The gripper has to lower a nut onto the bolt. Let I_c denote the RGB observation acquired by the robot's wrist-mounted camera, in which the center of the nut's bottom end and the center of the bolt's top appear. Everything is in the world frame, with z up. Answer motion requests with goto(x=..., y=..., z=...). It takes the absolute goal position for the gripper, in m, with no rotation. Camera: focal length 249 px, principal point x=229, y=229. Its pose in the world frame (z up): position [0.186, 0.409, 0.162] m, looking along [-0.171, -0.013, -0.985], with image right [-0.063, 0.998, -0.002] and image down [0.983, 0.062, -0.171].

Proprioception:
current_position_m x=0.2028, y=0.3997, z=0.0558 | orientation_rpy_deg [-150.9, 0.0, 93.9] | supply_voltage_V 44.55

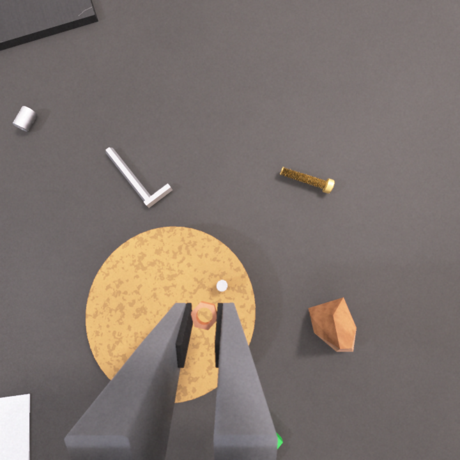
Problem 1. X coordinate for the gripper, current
0.2028 m
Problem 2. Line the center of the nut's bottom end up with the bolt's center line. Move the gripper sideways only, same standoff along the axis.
goto(x=0.1926, y=0.4047, z=0.0558)
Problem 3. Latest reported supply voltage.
44.55 V
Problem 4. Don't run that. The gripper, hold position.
goto(x=0.2028, y=0.3997, z=0.0558)
